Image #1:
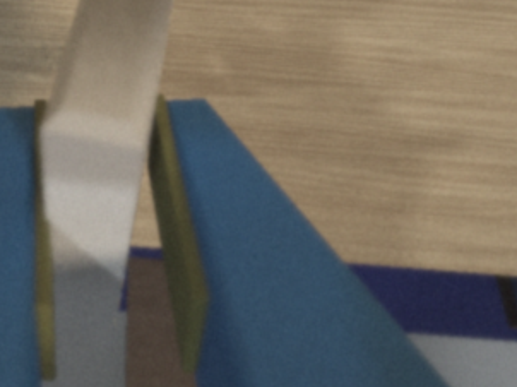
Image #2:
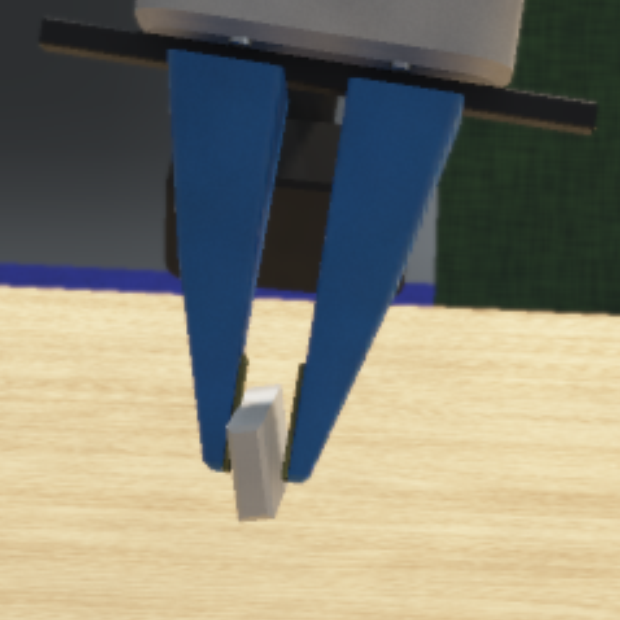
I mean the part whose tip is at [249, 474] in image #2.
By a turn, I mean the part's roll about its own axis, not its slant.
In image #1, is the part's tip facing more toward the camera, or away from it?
away
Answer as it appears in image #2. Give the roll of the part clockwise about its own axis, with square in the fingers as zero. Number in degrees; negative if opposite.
-16
